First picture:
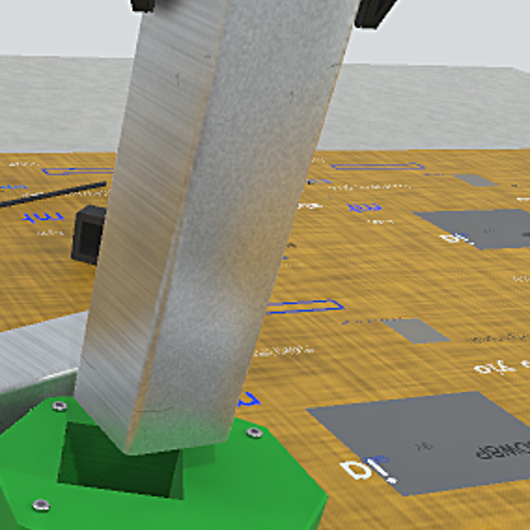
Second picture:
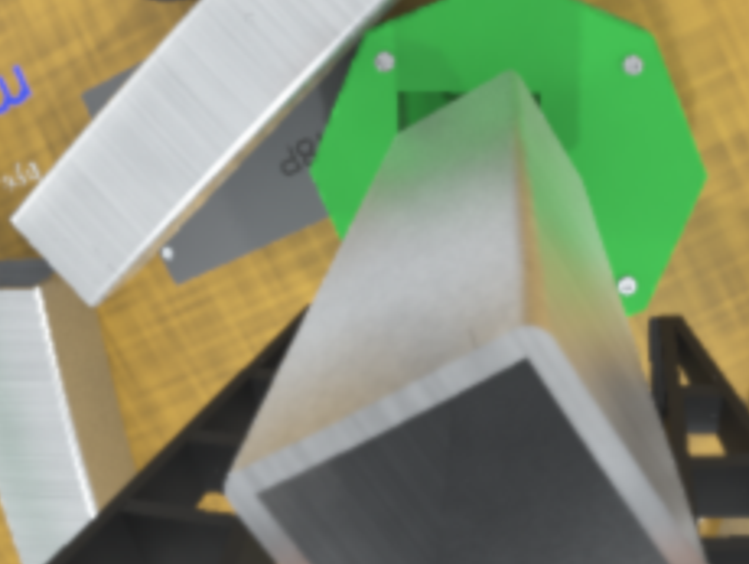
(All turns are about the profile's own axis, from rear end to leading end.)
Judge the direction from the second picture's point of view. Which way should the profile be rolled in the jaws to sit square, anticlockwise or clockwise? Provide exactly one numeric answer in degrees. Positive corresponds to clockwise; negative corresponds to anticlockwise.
31
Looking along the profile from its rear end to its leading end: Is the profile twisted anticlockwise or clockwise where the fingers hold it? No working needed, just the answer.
anticlockwise
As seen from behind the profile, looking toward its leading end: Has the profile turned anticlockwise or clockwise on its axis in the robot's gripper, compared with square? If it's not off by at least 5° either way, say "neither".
anticlockwise
